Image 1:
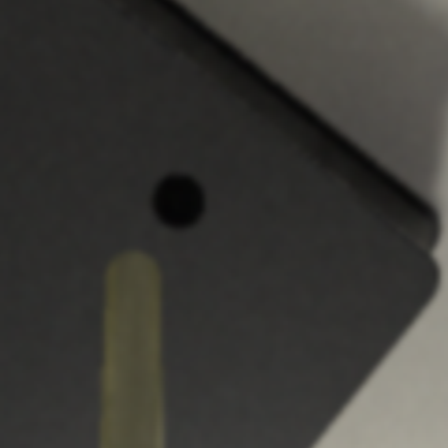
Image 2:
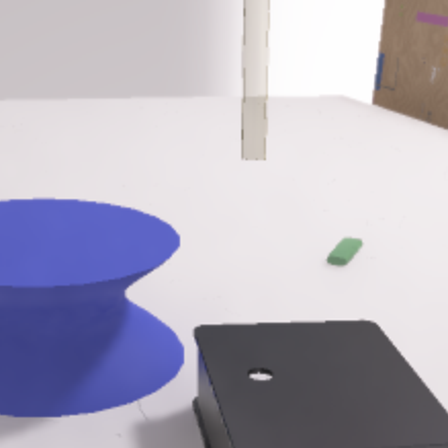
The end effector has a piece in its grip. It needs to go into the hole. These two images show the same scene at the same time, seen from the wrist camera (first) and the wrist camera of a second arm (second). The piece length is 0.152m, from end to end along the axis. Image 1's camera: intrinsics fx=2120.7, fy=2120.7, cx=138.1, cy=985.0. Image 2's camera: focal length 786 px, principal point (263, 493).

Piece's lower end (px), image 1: (133, 278)
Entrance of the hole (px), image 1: (178, 201)
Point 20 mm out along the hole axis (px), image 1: (164, 235)
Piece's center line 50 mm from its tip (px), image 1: (131, 445)
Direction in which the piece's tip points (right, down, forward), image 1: [0.00, -0.64, 0.77]
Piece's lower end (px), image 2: (253, 159)
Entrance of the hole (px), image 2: (260, 373)
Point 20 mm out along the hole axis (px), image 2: (264, 317)
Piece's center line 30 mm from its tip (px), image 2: (256, 36)
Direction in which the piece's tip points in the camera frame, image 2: [-0.03, 0.89, 0.45]
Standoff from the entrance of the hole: 68.7 mm
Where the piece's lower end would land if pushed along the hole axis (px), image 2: (242, 378)
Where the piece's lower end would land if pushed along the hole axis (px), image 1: (188, 154)
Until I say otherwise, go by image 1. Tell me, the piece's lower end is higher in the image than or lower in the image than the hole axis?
Higher
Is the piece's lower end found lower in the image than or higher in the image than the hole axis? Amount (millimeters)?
Higher, 7.3 mm
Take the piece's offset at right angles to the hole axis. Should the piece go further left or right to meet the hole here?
left
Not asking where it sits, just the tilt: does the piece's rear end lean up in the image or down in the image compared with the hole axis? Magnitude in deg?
Down, 5.3°
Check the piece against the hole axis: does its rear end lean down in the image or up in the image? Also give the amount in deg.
Down, 5.3°
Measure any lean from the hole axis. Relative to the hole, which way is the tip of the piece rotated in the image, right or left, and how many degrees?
Left, 7.0 degrees
